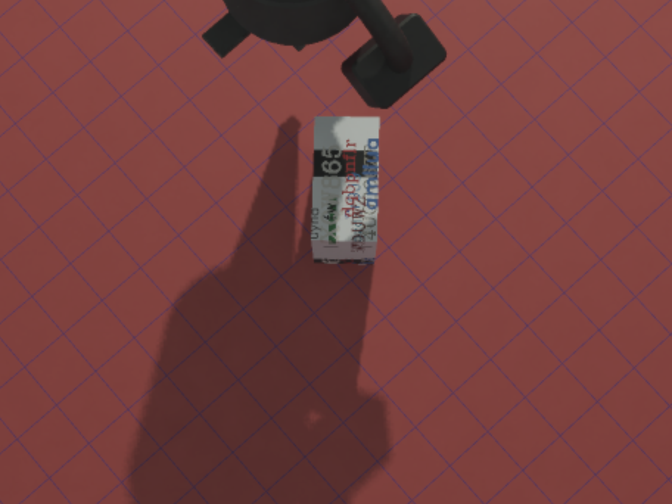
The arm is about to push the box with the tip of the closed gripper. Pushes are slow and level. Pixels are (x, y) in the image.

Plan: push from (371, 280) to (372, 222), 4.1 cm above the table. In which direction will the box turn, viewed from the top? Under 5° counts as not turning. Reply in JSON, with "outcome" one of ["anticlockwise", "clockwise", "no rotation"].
{"outcome": "anticlockwise"}
